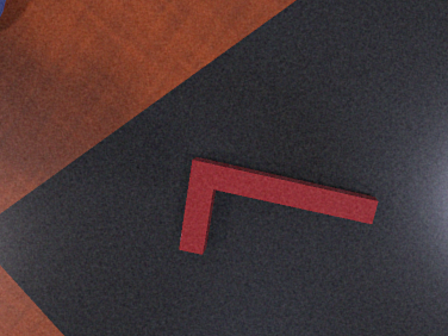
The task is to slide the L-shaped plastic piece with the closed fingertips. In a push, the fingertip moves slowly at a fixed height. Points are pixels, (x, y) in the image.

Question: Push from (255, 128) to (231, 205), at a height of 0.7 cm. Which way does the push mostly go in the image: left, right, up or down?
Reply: down

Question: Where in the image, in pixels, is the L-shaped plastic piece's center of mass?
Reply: (260, 198)

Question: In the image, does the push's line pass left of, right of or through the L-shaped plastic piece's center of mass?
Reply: Left of it

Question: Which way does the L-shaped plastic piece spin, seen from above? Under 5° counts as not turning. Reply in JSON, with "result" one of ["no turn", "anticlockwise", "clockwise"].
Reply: {"result": "anticlockwise"}
